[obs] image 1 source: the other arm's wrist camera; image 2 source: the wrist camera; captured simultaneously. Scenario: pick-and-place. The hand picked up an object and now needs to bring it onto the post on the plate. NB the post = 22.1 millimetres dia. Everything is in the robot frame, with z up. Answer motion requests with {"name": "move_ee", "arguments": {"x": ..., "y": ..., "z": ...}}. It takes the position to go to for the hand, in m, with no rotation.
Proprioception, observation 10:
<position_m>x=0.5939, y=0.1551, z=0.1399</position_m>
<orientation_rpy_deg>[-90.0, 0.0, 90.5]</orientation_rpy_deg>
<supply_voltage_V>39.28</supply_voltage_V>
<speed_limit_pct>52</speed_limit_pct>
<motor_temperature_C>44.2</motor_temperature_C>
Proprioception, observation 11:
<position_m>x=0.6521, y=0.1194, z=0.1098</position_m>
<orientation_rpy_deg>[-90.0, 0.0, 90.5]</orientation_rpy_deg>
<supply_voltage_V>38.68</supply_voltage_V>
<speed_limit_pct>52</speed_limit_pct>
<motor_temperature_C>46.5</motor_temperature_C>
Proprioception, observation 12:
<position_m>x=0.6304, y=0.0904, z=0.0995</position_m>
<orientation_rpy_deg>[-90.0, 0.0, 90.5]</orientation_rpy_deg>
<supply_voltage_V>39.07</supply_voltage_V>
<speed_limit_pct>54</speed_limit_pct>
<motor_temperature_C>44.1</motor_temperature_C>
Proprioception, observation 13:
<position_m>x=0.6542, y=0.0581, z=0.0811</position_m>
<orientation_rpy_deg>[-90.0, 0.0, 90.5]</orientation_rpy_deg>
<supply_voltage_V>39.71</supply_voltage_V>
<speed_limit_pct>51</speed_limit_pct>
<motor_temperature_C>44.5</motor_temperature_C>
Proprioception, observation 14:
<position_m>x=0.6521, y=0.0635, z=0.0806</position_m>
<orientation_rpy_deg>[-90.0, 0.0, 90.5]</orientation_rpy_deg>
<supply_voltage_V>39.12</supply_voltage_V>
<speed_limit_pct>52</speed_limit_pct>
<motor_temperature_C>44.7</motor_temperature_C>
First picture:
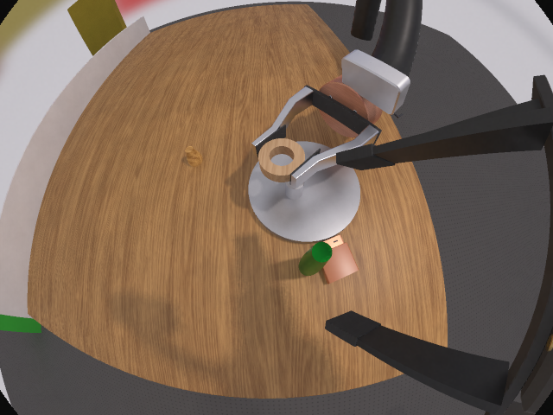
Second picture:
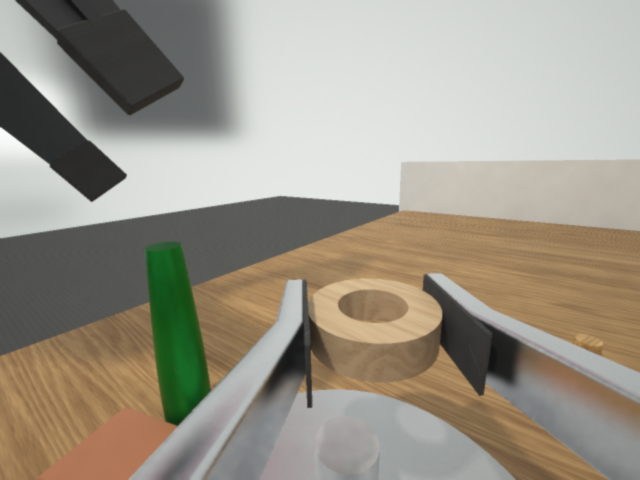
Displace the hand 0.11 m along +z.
{"name": "move_ee", "arguments": {"x": 0.6521, "y": 0.0635, "z": 0.1906}}

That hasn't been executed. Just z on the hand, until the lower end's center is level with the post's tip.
{"name": "move_ee", "arguments": {"x": 0.6521, "y": 0.0635, "z": 0.0468}}

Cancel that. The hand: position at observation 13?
x=0.6542, y=0.0581, z=0.0811
